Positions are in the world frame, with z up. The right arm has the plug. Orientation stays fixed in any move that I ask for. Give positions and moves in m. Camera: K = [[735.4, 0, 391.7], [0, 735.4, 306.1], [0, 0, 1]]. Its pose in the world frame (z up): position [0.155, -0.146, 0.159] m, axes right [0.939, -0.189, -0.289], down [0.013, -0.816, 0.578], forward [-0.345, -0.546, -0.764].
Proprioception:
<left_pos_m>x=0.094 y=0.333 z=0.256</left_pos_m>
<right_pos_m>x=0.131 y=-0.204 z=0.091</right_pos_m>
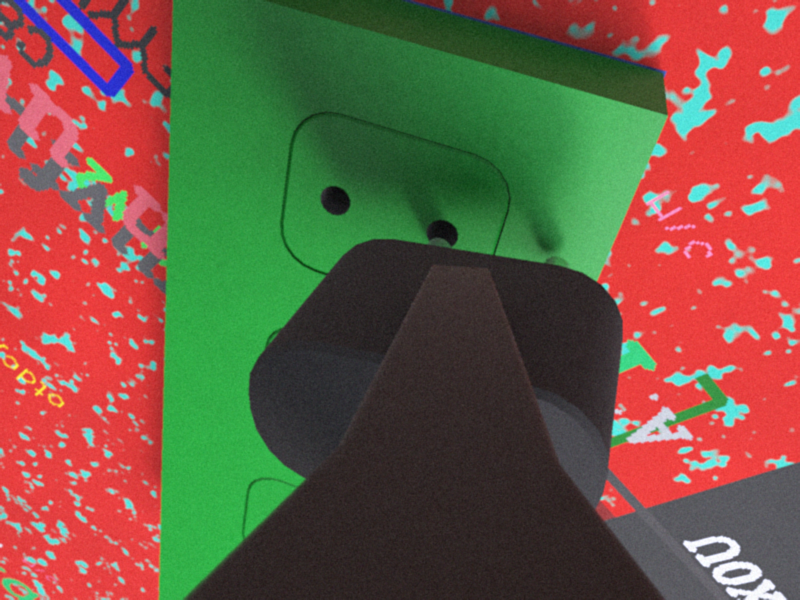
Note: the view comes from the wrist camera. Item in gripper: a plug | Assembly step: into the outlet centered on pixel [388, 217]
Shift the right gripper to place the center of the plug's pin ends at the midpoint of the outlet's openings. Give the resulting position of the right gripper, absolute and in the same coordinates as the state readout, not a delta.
x=0.113 y=-0.198 z=0.088
